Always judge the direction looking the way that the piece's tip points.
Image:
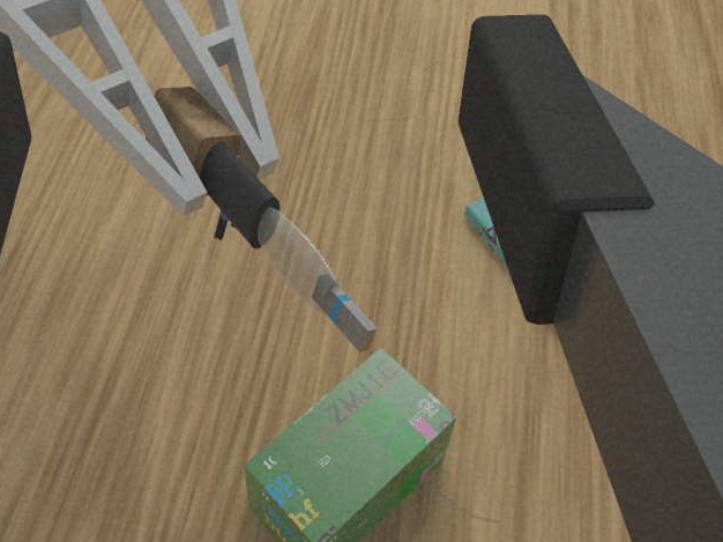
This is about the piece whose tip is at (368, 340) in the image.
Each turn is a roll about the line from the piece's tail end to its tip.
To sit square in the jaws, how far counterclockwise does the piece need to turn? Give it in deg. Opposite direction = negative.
-23
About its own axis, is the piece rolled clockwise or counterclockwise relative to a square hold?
Counterclockwise
